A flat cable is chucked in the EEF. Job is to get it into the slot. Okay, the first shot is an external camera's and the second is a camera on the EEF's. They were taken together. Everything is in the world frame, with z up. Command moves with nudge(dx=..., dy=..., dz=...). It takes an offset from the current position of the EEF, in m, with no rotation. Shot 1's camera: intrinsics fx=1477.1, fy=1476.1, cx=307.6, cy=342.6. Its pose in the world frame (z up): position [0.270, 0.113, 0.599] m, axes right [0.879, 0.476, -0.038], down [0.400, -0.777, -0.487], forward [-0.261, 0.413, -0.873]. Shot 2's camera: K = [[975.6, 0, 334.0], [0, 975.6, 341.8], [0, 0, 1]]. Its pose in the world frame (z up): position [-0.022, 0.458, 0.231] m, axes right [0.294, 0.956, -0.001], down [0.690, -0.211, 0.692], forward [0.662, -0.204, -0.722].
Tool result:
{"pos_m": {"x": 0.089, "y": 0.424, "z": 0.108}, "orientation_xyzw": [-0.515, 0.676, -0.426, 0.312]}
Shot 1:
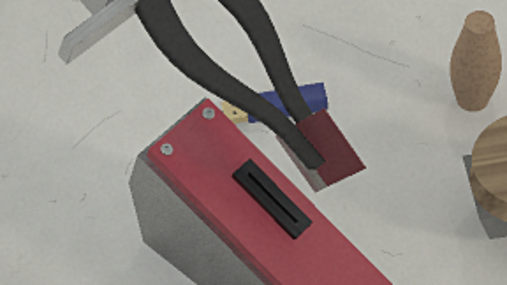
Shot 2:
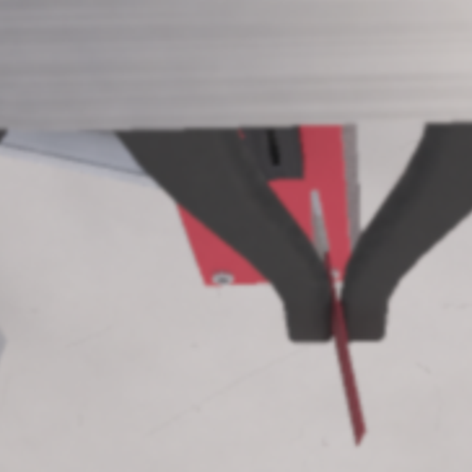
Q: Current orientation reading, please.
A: [-0.515, 0.676, -0.426, 0.312]
